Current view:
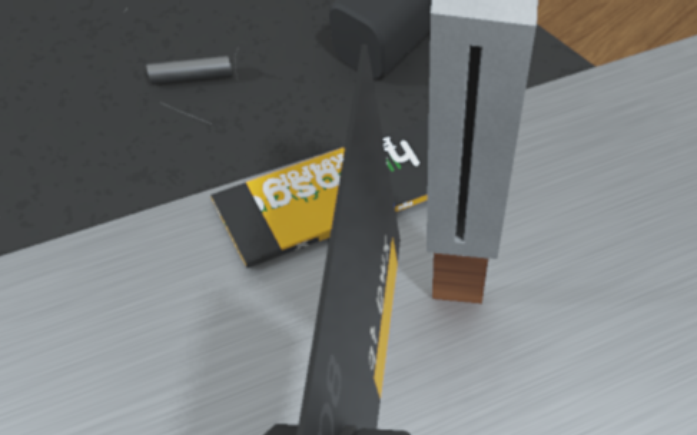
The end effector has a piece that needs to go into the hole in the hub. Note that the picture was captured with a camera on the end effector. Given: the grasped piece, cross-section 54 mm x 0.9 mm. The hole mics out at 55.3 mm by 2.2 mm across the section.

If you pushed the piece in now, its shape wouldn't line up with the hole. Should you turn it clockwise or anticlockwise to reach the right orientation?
Turn it clockwise.

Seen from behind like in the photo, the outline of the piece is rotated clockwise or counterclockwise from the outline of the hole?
counterclockwise

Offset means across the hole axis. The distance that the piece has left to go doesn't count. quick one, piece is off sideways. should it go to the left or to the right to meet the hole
to the right

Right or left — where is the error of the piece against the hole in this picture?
Left
